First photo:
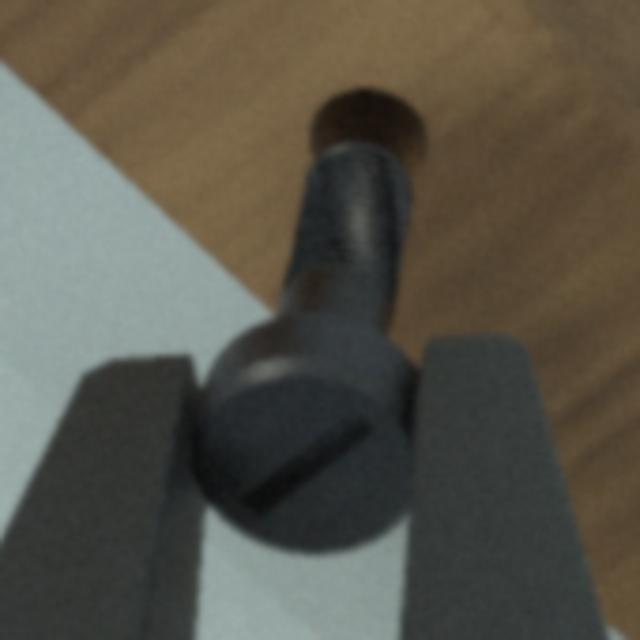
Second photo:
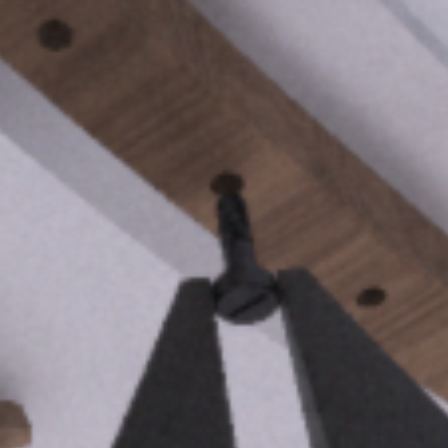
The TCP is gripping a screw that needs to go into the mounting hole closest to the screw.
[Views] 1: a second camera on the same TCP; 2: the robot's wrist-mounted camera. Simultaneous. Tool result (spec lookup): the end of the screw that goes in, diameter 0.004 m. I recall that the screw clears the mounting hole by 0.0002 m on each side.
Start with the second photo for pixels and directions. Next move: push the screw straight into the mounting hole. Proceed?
Yes. It's lined up and straight, so push it straight in.
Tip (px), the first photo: [359, 188]
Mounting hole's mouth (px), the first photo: [368, 141]
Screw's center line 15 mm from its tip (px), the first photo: [318, 406]
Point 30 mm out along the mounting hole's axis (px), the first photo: [286, 599]
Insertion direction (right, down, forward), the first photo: [-0.03, -0.52, 0.85]
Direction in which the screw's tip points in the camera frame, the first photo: [-0.02, -0.53, 0.85]
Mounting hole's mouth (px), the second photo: [227, 184]
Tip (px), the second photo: [230, 203]
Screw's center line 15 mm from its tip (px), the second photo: [243, 285]
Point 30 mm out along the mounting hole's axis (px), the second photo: [253, 355]
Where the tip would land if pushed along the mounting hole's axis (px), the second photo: [227, 184]
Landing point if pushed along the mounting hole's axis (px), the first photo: [368, 141]
